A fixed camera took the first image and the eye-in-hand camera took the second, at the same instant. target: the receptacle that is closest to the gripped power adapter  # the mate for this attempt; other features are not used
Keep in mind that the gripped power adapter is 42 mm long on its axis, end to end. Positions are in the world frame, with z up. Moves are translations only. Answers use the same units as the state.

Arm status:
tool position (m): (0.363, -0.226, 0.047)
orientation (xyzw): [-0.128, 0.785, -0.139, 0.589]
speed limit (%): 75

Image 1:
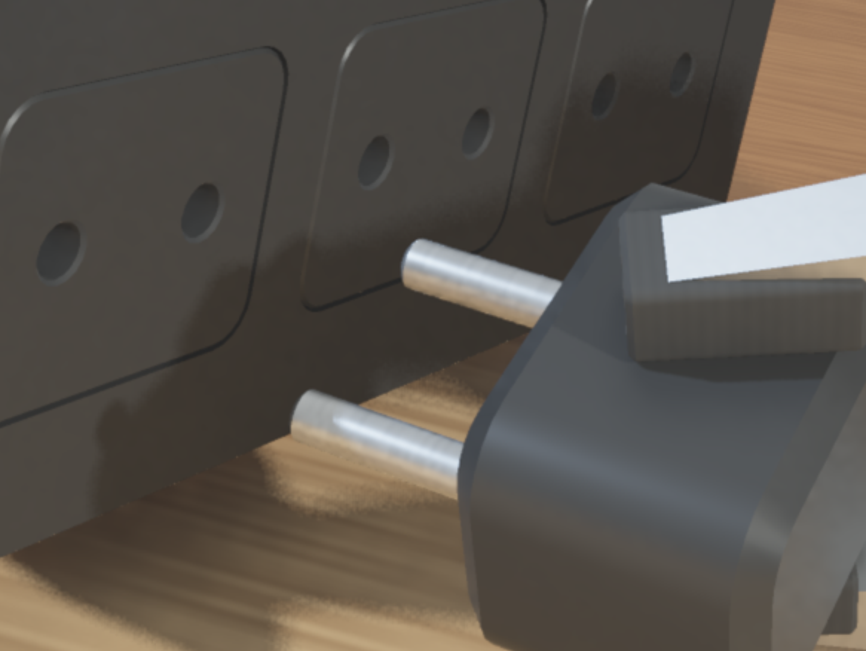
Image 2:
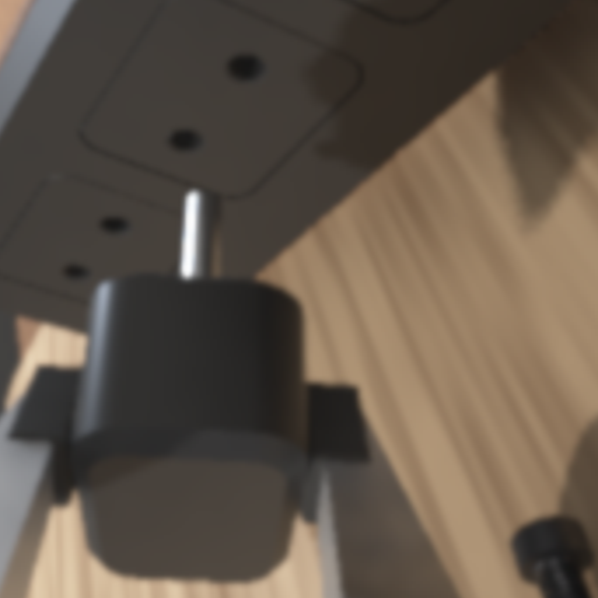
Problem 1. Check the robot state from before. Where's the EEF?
(0.363, -0.226, 0.047)

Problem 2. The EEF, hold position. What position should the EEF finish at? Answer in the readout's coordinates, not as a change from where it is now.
(0.363, -0.226, 0.047)
